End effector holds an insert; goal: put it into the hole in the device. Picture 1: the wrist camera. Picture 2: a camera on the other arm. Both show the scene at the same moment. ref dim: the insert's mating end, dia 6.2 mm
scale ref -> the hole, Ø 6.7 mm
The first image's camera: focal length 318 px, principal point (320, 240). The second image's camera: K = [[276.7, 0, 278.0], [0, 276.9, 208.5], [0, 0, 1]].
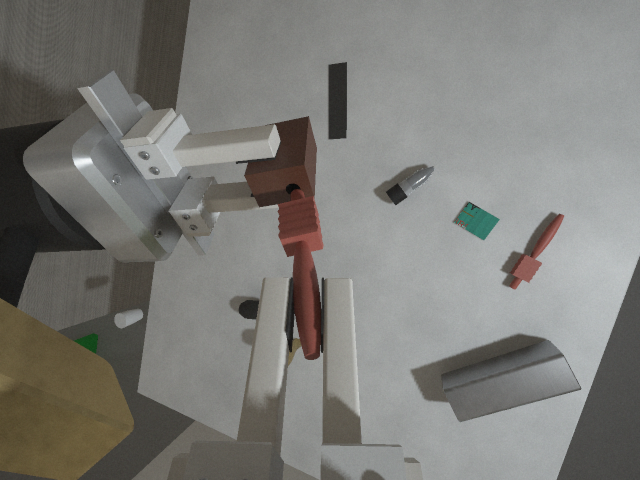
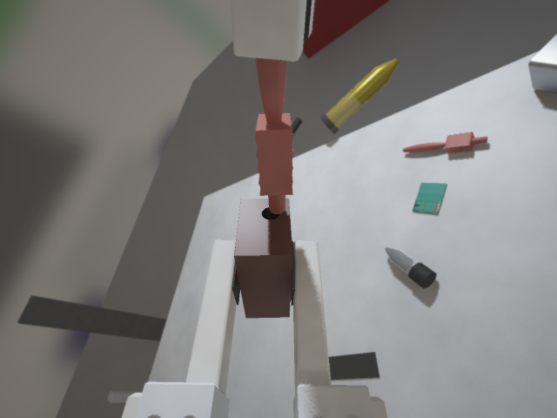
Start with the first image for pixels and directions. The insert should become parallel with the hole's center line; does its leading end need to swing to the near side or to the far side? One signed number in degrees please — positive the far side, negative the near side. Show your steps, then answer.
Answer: If it were straight, the insert would be seen about 39° from end-on
It's seen about 36° from end-on
Its back end leans 39 - 36 = 3° to the near side, so its leading end points to the far side
Answer: -3
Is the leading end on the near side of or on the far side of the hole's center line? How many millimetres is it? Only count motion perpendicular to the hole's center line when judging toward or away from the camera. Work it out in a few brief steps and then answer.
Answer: The first image: leading end at (297, 194), hole at (293, 189)
The second image: leading end at (277, 209), hole at (270, 213)
Let g be the gap along the axis, d the offset away from the first image's camera, and s the offset to the right in the first image
s ≈ 2.1 mm
In the first image it looks 1.8 mm out along the axis: 0.62 g + 0.78 d - 0.01 s = 1.8
In the second image it looks 1.2 mm out along the axis: 0.71 g - 0.27 d + 0.65 s = 1.2
Solving: g = 0.5 mm, d = 1.9 mm
Answer: Far side, 1.9 mm
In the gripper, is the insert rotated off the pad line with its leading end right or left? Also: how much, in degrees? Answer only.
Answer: Left, 7 degrees
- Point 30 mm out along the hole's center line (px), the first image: (287, 238)
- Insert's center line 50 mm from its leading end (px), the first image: (305, 280)
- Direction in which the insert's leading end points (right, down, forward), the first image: [-0.11, -0.69, 0.72]
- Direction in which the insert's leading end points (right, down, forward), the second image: [0.03, 0.81, 0.59]
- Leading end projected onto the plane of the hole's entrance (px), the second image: (277, 210)
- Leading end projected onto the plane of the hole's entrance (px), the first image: (297, 193)
